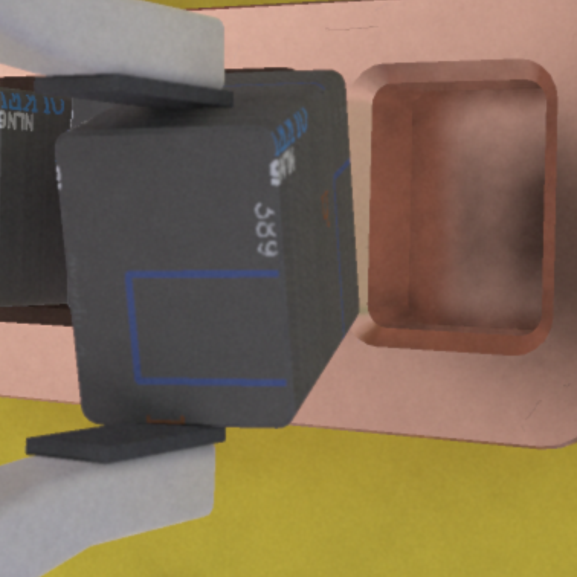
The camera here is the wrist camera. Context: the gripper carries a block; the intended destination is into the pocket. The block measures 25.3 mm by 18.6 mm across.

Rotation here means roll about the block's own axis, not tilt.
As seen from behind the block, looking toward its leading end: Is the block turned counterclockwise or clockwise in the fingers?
Counterclockwise
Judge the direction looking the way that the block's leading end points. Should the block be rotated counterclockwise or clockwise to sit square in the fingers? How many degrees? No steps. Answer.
Clockwise, 2°
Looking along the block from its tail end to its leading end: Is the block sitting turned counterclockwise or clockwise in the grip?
Counterclockwise
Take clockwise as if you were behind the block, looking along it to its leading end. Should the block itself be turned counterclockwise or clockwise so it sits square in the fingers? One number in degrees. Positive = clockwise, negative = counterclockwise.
+2
